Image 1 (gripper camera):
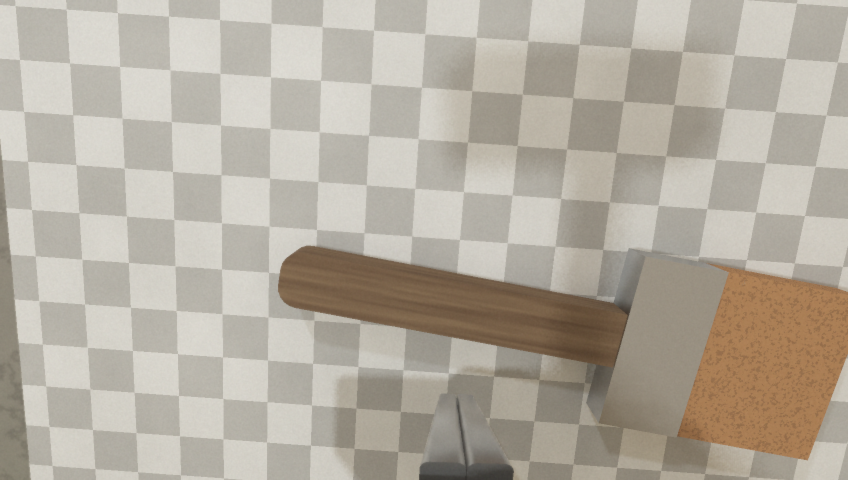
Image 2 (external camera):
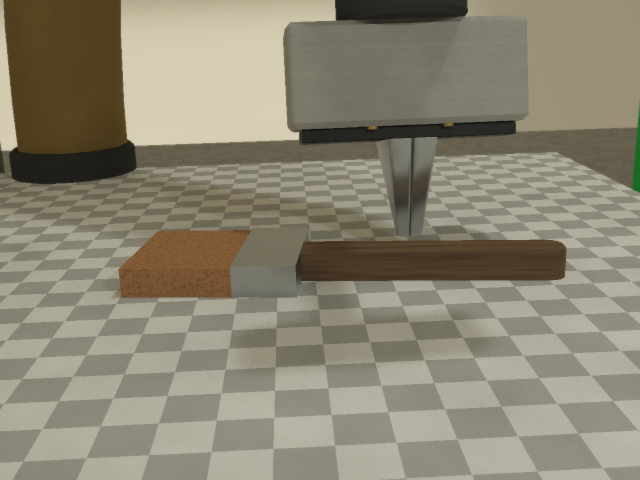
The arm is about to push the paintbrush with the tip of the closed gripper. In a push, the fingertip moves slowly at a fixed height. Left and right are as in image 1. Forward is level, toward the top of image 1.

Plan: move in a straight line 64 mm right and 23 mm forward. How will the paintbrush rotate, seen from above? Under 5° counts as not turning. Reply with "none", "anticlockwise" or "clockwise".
none
